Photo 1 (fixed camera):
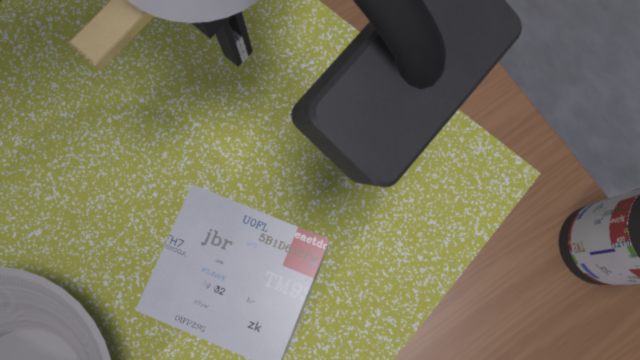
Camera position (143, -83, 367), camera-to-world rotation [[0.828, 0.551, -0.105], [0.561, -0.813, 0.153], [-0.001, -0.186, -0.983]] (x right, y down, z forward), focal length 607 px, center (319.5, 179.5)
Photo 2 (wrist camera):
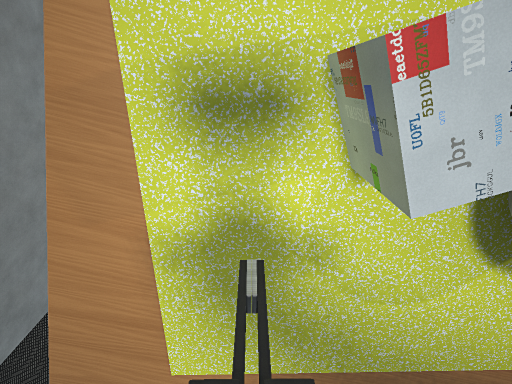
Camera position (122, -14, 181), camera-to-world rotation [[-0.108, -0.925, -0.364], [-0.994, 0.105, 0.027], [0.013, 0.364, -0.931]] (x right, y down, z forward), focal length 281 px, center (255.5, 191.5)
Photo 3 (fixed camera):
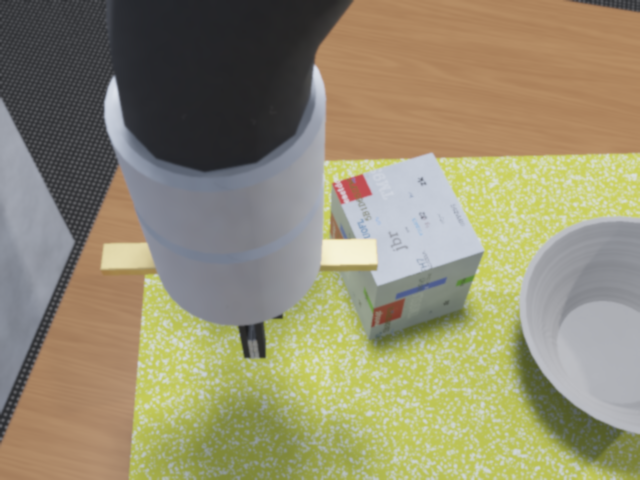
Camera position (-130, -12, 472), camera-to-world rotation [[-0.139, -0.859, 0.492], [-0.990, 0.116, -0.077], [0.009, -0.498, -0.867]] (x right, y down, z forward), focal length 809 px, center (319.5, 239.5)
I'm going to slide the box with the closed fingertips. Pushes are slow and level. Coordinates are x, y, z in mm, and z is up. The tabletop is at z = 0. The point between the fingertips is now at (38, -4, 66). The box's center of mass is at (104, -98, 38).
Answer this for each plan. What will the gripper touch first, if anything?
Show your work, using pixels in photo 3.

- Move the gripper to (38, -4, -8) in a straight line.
Path of the gripper's tip: (255, 350) to (262, 395)
Height above the table: 66 mm to -8 mm
After 67 mm, a finger hits the table at (264, 384).
Answer: The table
